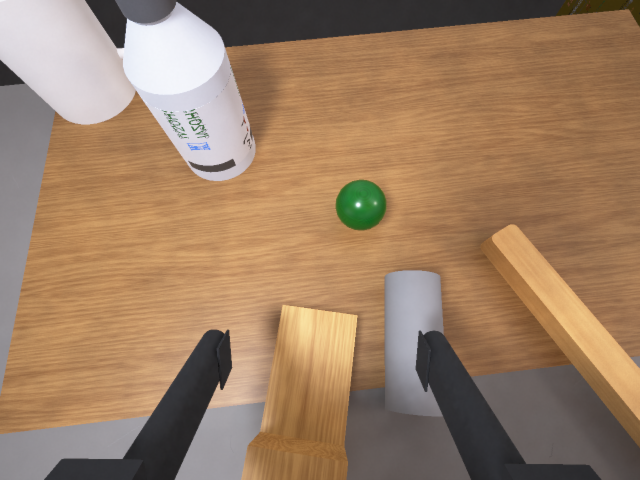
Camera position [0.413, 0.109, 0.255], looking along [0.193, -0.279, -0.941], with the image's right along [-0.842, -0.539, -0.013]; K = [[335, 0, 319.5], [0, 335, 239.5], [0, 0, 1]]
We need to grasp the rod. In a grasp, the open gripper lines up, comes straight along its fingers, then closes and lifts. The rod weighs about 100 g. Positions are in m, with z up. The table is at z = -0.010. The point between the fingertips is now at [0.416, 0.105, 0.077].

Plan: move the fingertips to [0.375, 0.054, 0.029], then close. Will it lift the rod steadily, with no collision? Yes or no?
No
